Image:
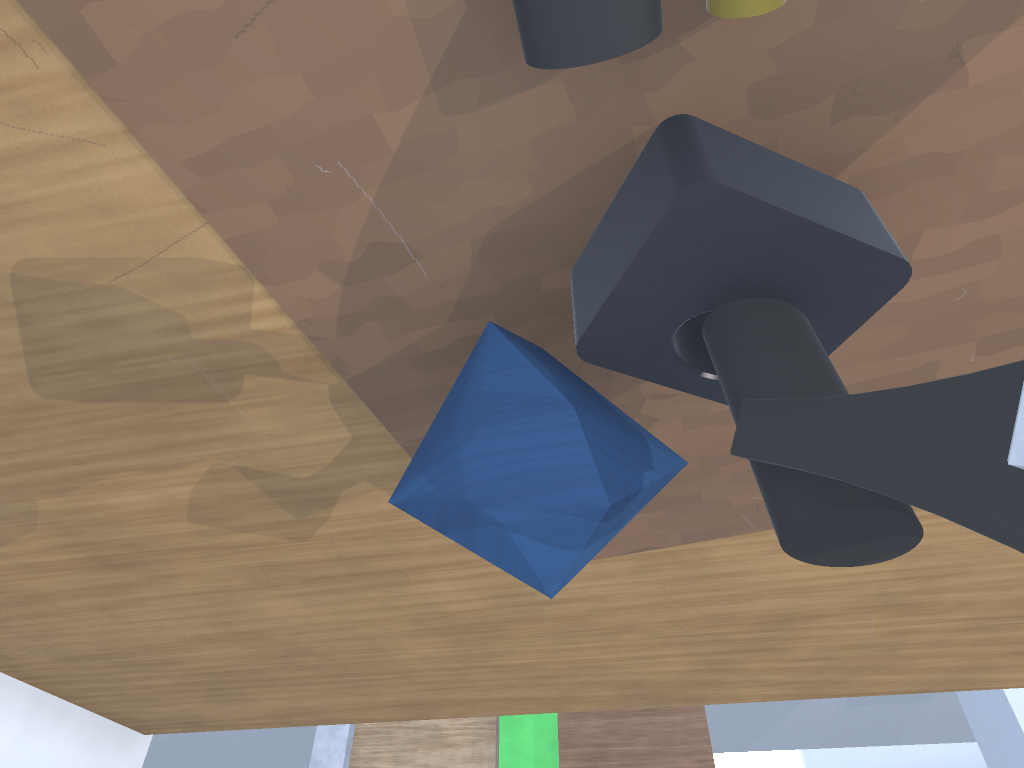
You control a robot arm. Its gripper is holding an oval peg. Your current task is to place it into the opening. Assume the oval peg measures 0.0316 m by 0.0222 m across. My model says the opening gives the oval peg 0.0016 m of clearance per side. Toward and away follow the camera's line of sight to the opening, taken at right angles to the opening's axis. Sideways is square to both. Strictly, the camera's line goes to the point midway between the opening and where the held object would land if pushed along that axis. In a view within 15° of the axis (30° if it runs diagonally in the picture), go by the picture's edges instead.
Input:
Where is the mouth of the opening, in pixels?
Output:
(731, 347)

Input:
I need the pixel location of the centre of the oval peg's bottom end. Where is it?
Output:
(756, 332)

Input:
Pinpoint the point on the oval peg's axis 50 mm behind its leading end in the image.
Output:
(828, 487)

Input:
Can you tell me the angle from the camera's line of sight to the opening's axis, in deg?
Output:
47°

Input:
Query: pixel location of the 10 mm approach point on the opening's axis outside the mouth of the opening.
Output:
(738, 372)

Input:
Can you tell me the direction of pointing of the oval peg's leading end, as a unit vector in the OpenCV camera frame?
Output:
[-0.04, -0.72, 0.69]

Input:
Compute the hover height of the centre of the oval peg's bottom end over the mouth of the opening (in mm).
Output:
7.5 mm

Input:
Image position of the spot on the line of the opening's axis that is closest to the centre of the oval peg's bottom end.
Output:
(736, 366)

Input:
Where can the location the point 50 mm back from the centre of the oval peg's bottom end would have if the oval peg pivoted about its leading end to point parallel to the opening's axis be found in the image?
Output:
(813, 491)

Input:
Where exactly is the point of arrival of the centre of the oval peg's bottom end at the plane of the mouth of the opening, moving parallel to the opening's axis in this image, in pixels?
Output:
(750, 313)

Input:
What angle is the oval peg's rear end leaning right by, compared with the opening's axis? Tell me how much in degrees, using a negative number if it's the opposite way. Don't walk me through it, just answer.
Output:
3

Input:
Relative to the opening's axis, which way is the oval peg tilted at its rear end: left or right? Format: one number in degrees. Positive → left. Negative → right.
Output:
-3

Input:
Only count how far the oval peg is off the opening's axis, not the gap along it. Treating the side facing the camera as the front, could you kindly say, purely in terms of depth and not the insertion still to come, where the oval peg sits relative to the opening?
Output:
In front of it

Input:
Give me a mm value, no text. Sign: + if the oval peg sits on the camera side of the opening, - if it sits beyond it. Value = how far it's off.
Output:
10.8
